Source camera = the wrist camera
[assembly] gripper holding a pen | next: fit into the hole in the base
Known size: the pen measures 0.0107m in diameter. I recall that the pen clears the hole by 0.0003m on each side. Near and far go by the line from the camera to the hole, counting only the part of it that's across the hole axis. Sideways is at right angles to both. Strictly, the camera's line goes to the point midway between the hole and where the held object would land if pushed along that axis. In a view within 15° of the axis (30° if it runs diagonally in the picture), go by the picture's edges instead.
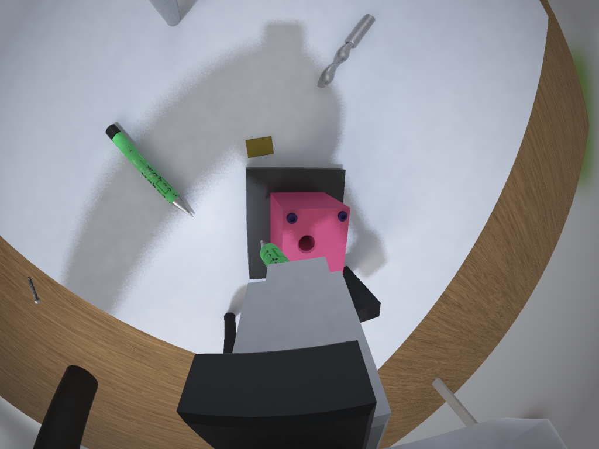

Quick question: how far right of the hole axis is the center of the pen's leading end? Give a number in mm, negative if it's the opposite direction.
-25.1
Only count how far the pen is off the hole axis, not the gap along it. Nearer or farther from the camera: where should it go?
farther
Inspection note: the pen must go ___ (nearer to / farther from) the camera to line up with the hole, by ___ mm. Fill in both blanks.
Farther from, 16.7 mm
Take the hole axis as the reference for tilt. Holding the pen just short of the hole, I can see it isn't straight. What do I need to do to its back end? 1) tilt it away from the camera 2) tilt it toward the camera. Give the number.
1
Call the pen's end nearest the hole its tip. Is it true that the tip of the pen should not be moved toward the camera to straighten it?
No
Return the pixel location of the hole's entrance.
(307, 243)
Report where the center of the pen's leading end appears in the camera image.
(261, 241)
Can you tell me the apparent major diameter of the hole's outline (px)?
17 px
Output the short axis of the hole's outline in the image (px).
15 px
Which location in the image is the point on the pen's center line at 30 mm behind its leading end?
(273, 258)
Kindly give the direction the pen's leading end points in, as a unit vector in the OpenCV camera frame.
[-0.35, -0.21, 0.91]
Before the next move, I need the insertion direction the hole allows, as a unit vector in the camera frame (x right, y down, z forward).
[-0.25, -0.30, 0.92]
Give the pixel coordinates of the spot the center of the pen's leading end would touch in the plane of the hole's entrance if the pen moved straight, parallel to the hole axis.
(261, 241)
